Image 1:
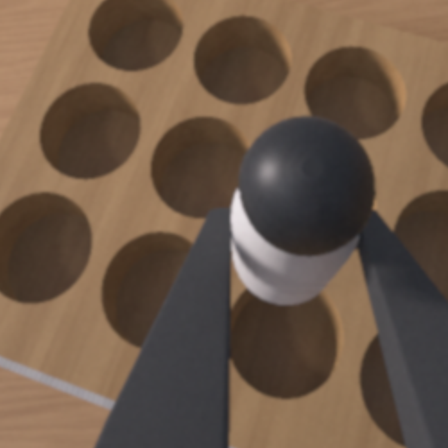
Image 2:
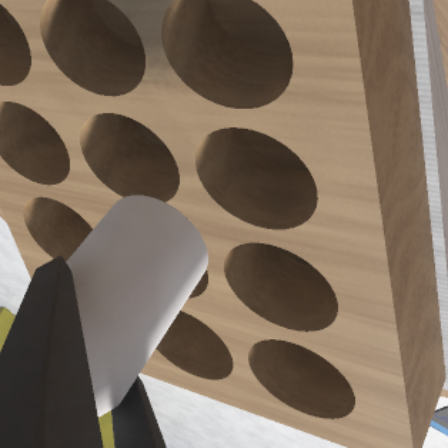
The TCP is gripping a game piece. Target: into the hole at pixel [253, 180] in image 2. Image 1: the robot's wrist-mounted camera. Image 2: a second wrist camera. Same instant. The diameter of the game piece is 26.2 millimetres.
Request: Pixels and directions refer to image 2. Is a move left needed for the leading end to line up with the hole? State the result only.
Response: No
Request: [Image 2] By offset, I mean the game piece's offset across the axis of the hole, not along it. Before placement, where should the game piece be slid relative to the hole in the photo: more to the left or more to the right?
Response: It should be slid more to the right.
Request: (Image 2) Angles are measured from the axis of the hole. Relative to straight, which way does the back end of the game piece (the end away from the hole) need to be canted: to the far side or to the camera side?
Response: Far side
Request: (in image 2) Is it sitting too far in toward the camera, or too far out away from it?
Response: Too far out away from it
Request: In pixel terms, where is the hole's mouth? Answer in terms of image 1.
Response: (284, 334)
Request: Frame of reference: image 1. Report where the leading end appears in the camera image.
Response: (285, 248)
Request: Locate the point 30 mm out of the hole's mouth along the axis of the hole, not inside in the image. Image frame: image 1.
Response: (285, 317)
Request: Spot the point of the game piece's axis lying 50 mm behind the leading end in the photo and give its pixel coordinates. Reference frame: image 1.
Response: (299, 206)
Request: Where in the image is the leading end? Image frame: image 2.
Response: (157, 239)
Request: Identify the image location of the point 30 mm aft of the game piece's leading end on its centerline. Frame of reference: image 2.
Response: (93, 327)
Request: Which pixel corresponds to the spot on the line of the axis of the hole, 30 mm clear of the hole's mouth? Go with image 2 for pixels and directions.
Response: (196, 267)
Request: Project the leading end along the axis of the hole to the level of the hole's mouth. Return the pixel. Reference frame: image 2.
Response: (195, 186)
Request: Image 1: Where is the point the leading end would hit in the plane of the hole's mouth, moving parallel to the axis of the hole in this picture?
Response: (284, 264)
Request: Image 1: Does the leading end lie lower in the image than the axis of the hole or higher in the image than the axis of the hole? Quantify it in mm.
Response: Higher, 17 mm
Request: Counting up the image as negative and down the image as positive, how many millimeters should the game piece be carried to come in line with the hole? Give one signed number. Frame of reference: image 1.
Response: +17 mm
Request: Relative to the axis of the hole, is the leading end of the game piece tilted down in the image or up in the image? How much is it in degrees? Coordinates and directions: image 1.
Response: Up, 3 degrees
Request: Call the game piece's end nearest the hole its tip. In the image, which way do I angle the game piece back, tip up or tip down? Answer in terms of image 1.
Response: Tip down
